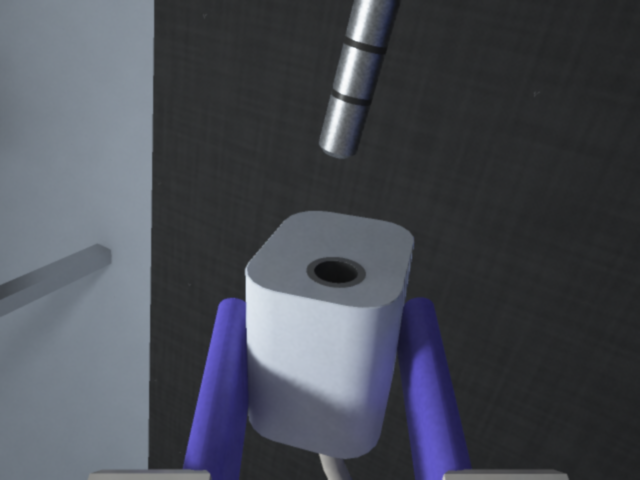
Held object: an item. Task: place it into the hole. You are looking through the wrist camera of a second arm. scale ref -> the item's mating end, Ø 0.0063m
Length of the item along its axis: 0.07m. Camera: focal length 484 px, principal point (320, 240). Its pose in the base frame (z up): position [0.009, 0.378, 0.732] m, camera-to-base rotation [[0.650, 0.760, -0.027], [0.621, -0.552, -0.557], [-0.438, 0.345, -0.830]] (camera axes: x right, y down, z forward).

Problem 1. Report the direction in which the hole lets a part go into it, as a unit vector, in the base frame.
[0.63, -0.78, -0.05]
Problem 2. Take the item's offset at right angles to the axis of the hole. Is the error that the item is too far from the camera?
Yes
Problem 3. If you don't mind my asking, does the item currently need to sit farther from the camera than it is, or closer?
closer
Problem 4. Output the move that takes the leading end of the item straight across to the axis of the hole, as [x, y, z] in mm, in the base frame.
[4.3, 3.0, 8.9]
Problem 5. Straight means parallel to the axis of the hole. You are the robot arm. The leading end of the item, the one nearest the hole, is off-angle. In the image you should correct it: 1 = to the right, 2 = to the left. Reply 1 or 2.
1
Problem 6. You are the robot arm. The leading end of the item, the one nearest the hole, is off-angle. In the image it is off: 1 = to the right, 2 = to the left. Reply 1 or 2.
2
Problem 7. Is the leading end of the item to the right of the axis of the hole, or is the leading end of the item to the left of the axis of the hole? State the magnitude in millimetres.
left, 1.4 mm
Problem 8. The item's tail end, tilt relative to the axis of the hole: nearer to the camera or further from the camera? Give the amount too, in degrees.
nearer, 2.9°
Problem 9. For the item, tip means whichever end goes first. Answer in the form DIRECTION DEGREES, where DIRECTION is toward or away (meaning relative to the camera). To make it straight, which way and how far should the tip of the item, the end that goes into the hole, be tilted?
toward 2.9
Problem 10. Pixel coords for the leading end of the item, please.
(336, 152)
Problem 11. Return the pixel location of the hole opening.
(336, 271)
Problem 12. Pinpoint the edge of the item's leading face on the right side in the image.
(349, 156)
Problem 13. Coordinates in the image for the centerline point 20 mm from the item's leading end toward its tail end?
(371, 22)
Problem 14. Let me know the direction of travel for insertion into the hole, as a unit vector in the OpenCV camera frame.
[-0.05, 0.89, 0.45]
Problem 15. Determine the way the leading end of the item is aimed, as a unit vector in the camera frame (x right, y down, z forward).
[-0.23, 0.84, 0.50]
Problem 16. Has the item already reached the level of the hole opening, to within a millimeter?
no
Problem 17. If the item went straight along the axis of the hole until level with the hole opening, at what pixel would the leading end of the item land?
(330, 241)
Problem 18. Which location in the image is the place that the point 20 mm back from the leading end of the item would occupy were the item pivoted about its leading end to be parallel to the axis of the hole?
(346, 17)
